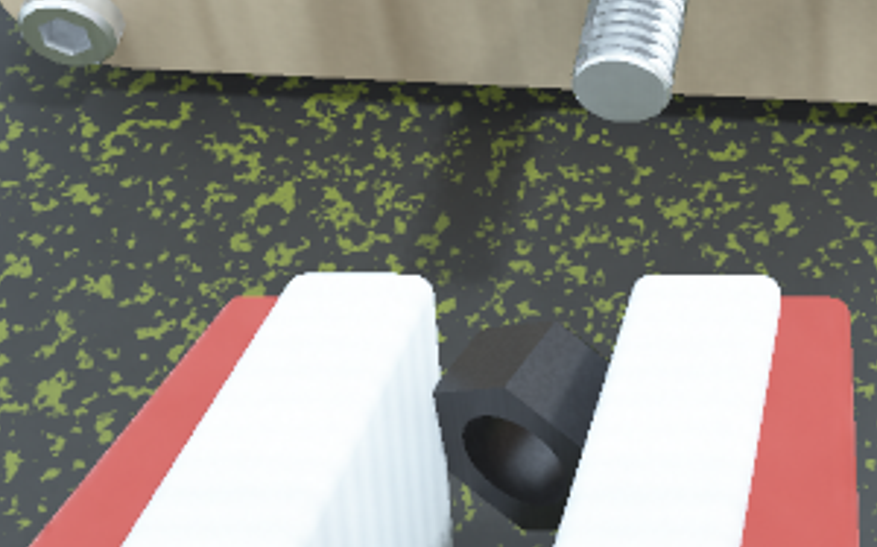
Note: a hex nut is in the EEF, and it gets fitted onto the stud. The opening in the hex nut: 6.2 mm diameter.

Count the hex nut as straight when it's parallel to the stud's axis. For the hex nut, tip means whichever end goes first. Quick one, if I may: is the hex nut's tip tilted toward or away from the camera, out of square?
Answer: Away
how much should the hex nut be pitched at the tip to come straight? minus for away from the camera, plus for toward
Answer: +2.5°
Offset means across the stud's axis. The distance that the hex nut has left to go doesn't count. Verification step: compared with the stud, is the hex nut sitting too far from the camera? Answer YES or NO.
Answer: YES
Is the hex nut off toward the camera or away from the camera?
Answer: away from the camera
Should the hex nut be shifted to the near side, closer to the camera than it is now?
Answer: Yes
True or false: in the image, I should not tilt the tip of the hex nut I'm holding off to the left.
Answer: False
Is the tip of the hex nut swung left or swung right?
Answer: It's swung right.
